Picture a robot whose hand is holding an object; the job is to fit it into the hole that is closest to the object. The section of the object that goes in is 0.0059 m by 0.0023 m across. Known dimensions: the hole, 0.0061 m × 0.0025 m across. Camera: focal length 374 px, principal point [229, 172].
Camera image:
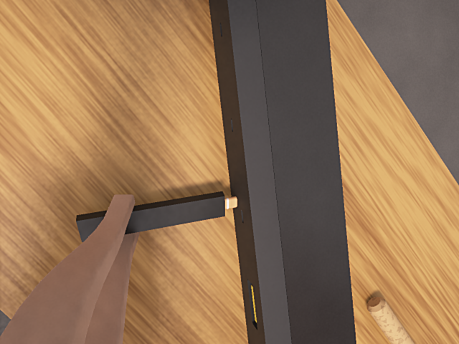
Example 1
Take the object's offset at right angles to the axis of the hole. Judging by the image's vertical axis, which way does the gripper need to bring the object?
Down
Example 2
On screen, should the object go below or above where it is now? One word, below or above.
below
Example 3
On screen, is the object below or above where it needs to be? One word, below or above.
above
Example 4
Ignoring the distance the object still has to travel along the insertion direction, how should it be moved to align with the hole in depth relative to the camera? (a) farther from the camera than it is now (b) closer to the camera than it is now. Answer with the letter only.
b
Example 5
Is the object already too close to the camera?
No
